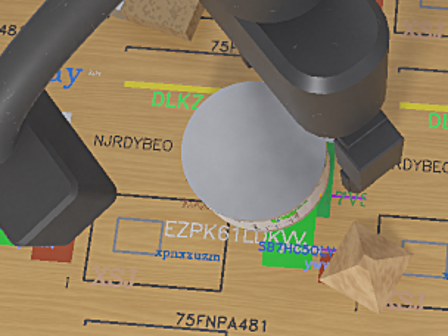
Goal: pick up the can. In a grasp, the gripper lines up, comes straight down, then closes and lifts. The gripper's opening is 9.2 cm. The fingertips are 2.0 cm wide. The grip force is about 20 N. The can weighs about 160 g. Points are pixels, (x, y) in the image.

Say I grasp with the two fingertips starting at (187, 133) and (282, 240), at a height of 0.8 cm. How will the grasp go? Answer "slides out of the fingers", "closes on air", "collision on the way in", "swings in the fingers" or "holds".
holds
